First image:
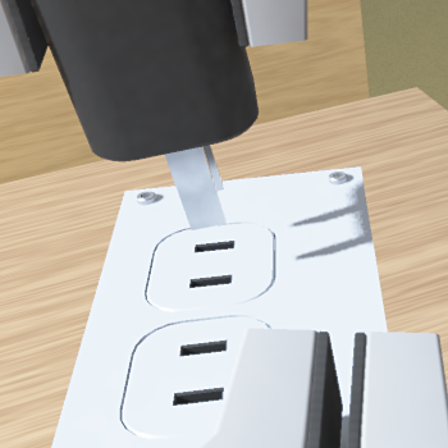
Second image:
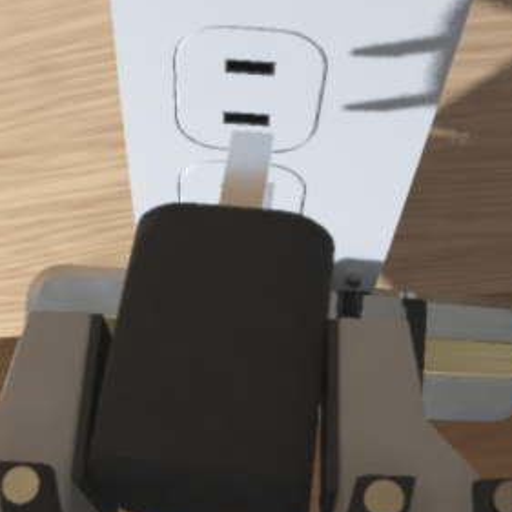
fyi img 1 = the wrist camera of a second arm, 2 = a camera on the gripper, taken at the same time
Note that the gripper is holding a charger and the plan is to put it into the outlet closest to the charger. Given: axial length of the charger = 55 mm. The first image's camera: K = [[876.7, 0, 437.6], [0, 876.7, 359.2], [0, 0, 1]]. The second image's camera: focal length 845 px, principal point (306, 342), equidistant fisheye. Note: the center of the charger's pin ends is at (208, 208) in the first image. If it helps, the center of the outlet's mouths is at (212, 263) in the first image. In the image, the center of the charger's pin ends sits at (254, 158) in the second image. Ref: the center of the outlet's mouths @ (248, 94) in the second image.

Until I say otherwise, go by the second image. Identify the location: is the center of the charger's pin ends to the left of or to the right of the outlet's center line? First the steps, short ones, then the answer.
Tip at (254, 158), outlet at (248, 94)
Gap along the axis ≈ 12.6 mm
Pushed straight in, it lands at (258, 100)
Its miss has a component of 11.0 px to the right
Scale that way ≈ 6.03 px/mm
Offset = 11.0 / 6.03 = 1.8 mm
Answer: Right

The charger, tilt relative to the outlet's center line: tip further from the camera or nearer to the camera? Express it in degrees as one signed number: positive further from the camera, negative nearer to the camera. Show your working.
Tip at (254, 158)
50 mm back along its center line: (208, 464)
If it were straight, that would be at (236, 464)
The difference has a component of 2.9 px further from the camera
At about 2.31 px/mm, that's 2.9 / 2.31 = 1.3 mm
Its tail end leans asin(1.3 / 50) = 1° that way, so its tip points nearer to the camera
Answer: -1

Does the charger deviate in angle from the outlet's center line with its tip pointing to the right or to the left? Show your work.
Tip at (254, 158)
50 mm back along its center line: (208, 464)
If it were straight, that would be at (236, 464)
The difference has a component of 28.9 px to the left
At about 7.64 px/mm, that's 28.9 / 7.64 = 3.8 mm
Its tail end leans asin(3.8 / 50) = 4° that way, so its tip points to the right
Answer: Right

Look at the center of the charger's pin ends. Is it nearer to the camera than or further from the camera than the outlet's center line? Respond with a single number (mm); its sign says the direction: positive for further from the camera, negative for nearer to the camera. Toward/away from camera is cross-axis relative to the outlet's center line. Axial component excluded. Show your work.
The second image: tip at (254, 158), outlet at (248, 94)
The first image: tip at (208, 208), outlet at (212, 263)
Let g be the gap along the axis, d the offset away from the second image's camera, and s the offset to the right in the second image
s ≈ 1.8 mm
In the second image it looks 10.1 mm out along the axis: 0.73 g + 0.68 d - 0.01 s = 10.1
In the first image it looks 10.0 mm out along the axis: 0.86 g - 0.51 d - 0.09 s = 10.0
Solving: g = 12.6 mm, d = 1.3 mm
Answer: 1.3

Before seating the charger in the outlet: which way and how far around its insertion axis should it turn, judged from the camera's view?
clockwise 4°

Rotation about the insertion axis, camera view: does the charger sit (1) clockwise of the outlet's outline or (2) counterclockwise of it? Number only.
2

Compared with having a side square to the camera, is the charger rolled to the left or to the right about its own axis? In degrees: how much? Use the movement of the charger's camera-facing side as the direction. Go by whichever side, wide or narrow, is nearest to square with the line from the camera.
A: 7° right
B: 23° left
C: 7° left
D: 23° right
C
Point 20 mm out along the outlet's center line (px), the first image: (190, 170)
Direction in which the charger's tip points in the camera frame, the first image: [0.11, 0.75, 0.65]
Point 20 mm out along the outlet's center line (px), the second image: (240, 190)
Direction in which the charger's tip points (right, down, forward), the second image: [0.10, -0.90, 0.42]
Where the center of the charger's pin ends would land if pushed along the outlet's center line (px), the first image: (221, 266)
